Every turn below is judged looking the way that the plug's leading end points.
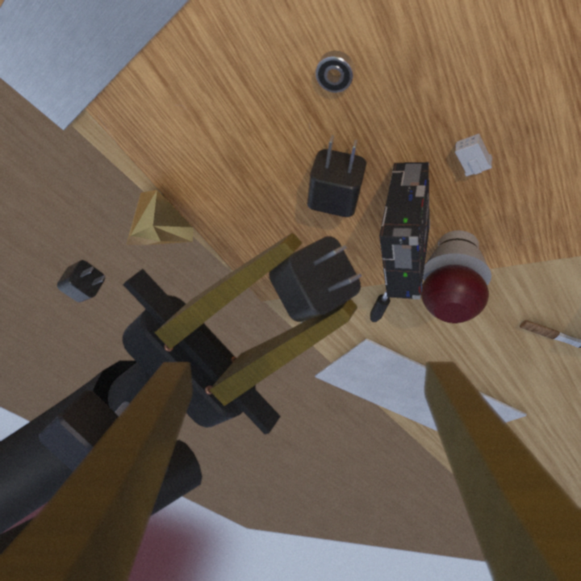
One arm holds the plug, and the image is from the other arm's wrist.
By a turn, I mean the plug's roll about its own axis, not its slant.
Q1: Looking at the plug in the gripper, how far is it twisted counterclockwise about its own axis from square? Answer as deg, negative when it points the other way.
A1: 15
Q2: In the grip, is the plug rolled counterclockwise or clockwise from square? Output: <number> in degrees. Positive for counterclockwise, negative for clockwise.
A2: 15
